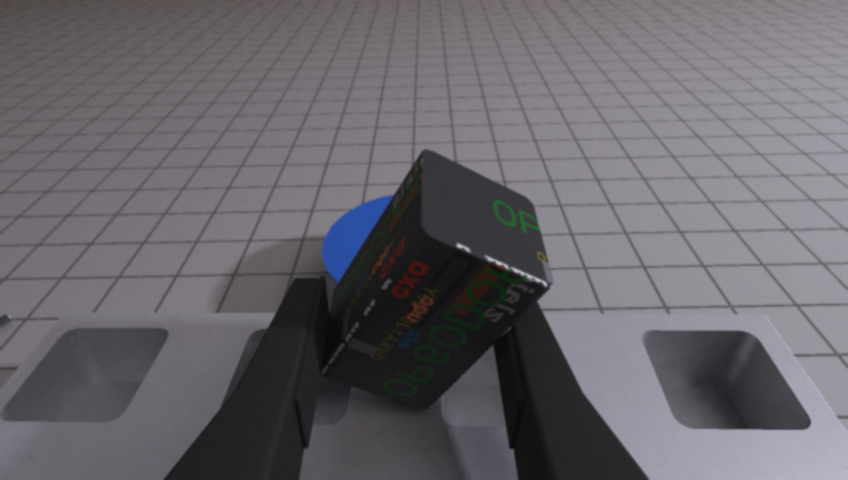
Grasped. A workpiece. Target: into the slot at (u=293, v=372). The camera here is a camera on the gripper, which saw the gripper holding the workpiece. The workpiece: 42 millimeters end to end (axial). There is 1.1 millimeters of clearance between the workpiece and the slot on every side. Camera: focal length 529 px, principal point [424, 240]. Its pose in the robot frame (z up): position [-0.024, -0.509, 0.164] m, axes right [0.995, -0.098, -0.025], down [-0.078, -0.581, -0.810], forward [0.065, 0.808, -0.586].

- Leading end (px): [381, 344]
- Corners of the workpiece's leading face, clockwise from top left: [334, 283], [431, 319], [432, 412], [317, 376]
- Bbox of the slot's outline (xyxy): [213, 328, 361, 425]
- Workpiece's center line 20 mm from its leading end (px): [424, 289]
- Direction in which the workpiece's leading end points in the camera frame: [-0.49, 0.67, 0.56]
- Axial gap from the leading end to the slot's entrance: 9.0 mm
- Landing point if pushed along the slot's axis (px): [383, 371]
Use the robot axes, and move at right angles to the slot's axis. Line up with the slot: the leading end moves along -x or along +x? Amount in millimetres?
21.1 mm -x
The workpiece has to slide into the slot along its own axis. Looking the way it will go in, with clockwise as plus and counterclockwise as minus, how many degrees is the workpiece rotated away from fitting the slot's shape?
-3°
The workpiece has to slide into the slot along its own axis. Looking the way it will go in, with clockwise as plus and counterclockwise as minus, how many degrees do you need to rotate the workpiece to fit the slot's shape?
+3°
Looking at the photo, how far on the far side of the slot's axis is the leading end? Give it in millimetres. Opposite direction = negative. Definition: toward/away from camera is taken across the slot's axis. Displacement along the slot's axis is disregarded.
-5.8
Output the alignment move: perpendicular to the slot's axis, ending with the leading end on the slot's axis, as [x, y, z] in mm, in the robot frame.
[-21.1, 2.3, 0.0]
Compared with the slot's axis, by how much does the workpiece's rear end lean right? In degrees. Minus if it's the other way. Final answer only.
+28
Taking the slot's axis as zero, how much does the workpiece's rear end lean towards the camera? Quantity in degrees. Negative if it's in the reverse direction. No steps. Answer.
+13
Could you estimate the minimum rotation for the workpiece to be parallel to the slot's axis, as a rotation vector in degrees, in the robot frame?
[-7, -30, 0]
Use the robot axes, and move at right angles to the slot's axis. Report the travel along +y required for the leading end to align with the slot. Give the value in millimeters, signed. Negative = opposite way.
+2.3
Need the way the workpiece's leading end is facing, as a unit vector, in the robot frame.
[-0.50, 0.11, -0.86]
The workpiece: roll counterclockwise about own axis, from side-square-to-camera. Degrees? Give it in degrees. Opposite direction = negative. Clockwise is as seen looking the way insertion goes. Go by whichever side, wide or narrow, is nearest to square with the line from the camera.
+26
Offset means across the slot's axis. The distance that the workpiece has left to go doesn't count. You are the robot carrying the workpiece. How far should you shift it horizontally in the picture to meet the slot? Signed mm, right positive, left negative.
-20.4 mm
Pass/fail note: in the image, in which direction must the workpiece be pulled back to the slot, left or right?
Left
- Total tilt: 31 degrees
